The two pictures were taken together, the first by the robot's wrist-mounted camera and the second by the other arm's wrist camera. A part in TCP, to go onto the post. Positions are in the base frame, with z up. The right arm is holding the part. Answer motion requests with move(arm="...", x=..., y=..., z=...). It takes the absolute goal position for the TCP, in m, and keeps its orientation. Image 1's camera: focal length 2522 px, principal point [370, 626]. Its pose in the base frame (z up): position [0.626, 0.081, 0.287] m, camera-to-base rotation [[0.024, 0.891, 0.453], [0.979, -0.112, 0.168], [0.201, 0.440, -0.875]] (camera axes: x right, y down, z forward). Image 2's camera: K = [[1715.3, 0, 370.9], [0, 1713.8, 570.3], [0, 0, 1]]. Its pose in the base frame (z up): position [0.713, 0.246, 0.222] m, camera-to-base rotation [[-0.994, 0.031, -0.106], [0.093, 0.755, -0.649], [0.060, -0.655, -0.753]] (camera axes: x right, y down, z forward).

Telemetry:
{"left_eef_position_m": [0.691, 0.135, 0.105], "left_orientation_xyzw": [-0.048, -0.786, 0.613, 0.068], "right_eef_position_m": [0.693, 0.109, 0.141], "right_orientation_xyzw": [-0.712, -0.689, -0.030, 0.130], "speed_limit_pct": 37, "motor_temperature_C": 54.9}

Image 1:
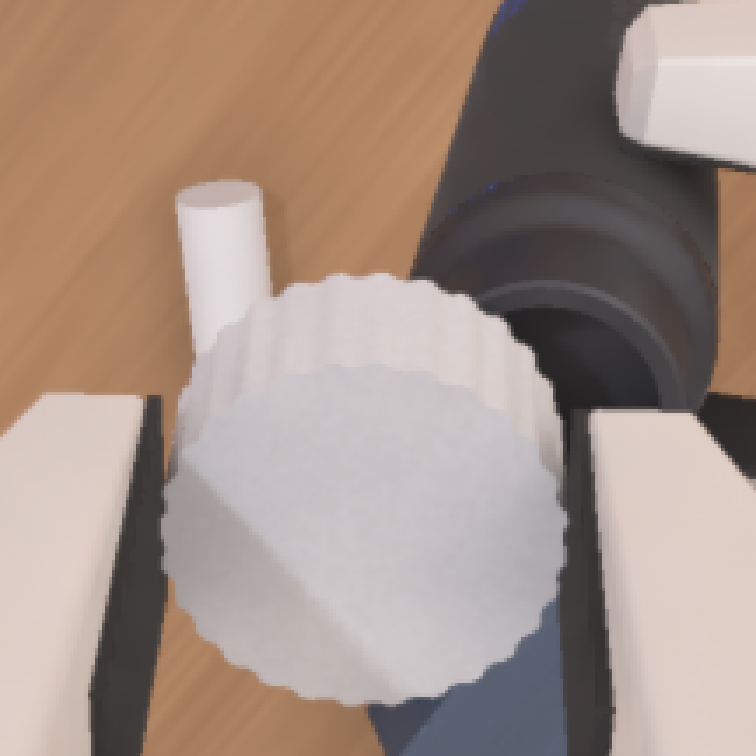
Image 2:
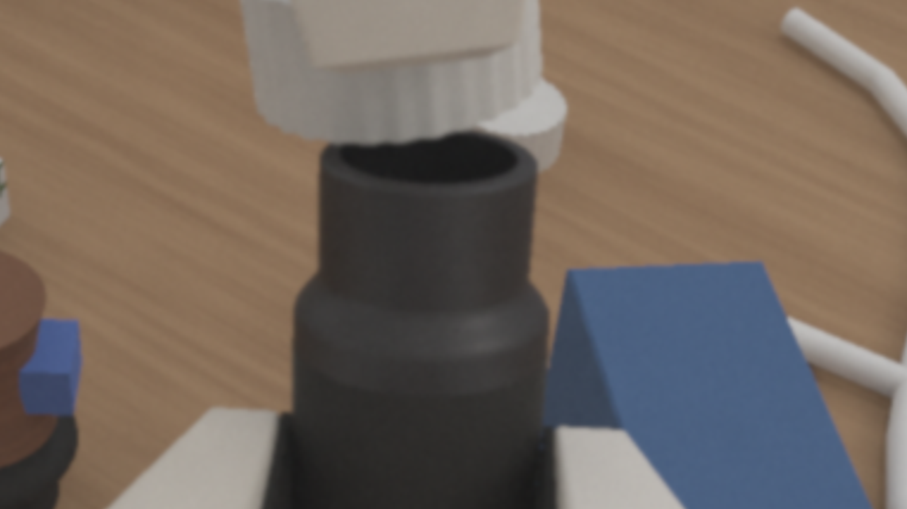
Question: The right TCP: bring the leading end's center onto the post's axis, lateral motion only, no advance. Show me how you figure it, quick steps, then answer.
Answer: Now at [0.693, 0.109, 0.141]
Move by [-0.001, 0.011, 0.004]
x: 0.693 - 0.001 = 0.692
y: 0.109 + 0.011 = 0.120
z: 0.141 + 0.004 = 0.145
Answer: move(arm="right", x=0.692, y=0.120, z=0.145)
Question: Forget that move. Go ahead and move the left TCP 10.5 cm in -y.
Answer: move(arm="left", x=0.691, y=0.030, z=0.105)
